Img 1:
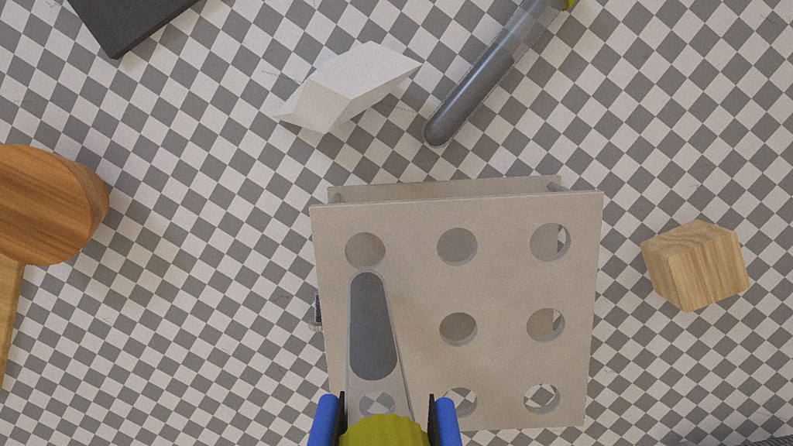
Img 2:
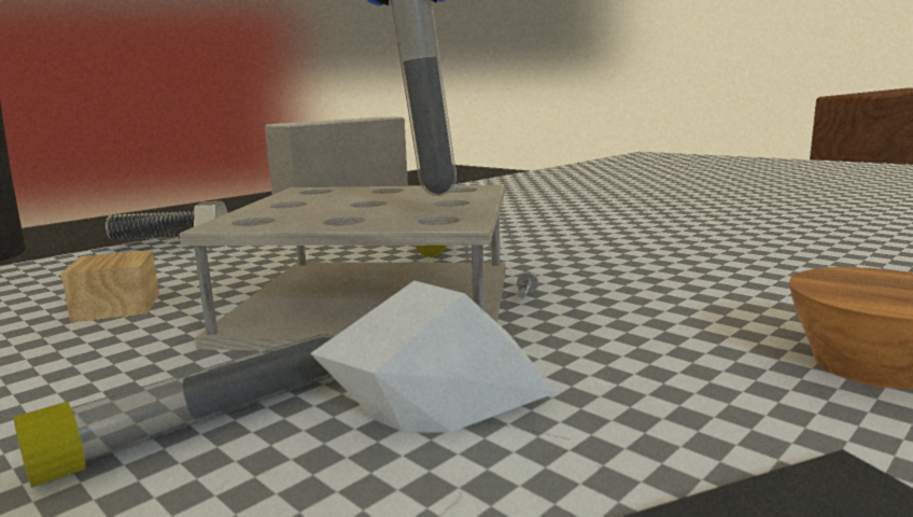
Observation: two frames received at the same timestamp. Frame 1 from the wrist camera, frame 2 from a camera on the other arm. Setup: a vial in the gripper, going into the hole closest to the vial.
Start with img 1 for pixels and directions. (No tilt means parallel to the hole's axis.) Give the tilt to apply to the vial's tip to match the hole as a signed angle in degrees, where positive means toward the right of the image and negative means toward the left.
+6.4°

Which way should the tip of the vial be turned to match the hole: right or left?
Right

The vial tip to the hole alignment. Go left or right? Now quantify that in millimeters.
Left, 3.1 mm

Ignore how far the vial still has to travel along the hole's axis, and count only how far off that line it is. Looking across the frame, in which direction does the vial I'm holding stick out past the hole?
To the right.

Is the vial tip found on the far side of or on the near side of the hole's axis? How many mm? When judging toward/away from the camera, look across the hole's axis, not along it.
Far side, 10.0 mm

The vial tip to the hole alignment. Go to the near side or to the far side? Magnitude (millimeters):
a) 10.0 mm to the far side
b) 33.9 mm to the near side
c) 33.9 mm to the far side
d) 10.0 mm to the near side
d
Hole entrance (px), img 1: (365, 251)
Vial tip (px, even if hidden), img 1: (366, 280)
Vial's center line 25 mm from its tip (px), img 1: (368, 306)
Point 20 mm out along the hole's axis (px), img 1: (361, 268)
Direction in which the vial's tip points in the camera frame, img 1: [-0.11, -0.27, 0.96]
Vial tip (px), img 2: (440, 195)
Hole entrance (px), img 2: (438, 220)
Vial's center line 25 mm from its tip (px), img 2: (432, 139)
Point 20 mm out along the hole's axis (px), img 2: (436, 175)
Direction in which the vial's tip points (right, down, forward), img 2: [0.14, 0.96, 0.23]
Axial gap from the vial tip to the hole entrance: 9.4 mm
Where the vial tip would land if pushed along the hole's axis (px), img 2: (441, 215)
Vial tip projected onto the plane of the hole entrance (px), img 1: (367, 272)

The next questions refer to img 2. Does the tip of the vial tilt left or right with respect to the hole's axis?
Right

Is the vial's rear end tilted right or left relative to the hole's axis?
Left
